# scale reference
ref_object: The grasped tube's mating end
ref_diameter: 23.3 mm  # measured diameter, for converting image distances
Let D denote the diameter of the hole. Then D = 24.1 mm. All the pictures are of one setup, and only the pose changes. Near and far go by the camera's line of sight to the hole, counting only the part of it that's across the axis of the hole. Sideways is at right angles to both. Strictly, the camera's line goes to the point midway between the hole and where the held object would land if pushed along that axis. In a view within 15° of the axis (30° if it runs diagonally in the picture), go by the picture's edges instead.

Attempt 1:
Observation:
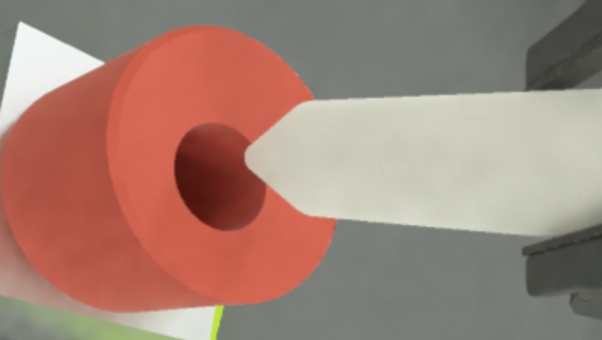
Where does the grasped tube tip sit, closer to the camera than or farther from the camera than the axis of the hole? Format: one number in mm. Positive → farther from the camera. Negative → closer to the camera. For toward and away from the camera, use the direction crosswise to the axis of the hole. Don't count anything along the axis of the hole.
6.0
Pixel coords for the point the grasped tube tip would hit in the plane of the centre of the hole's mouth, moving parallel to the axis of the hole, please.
(240, 162)

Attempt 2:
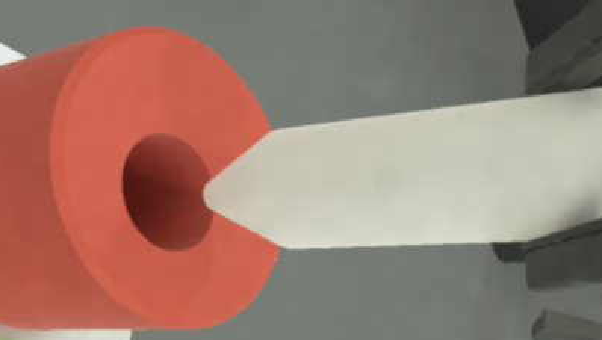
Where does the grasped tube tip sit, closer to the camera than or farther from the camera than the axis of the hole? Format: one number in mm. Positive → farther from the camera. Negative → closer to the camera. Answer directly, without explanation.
8.1
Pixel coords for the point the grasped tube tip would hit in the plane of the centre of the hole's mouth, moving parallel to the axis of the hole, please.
(201, 197)

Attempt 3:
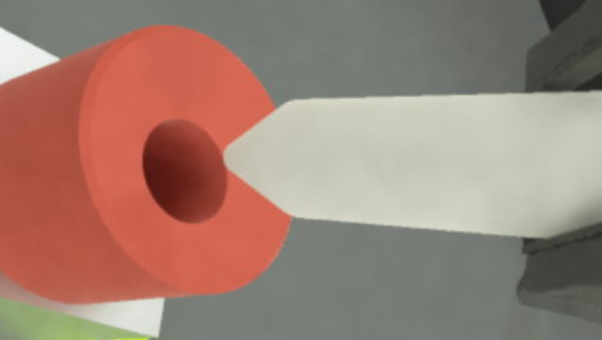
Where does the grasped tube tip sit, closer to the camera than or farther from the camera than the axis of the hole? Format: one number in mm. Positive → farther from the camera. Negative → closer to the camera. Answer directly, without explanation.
-1.9
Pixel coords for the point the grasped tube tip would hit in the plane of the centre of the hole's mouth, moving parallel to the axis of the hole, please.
(179, 169)

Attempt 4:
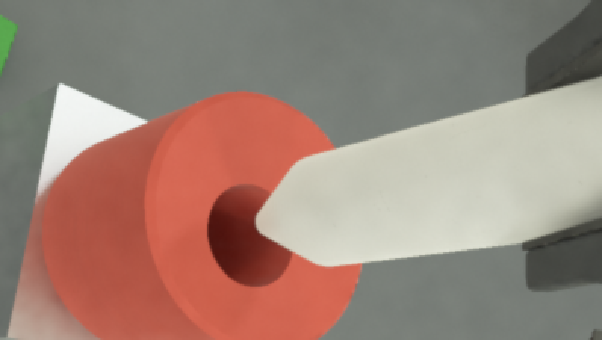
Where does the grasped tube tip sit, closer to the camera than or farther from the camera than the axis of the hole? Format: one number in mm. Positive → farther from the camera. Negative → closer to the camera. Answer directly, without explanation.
-0.3
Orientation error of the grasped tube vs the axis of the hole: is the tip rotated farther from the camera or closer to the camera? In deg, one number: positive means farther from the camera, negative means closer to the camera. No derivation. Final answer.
0.0
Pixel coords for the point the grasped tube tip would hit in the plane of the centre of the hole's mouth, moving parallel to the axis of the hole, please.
(249, 226)

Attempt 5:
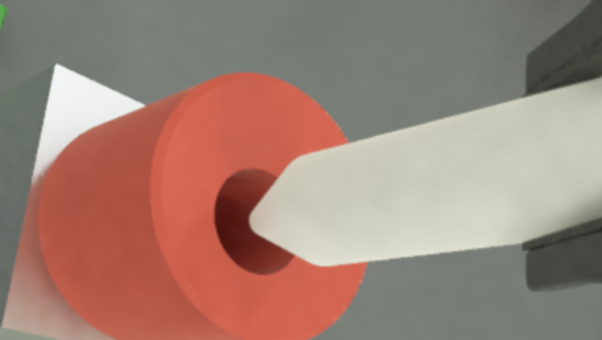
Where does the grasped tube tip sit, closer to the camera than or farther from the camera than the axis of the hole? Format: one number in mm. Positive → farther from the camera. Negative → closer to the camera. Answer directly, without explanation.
0.0
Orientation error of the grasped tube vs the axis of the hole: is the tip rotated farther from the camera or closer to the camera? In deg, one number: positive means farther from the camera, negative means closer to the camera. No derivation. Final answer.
0.0
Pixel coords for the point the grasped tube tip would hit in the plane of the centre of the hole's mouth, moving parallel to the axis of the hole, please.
(259, 221)
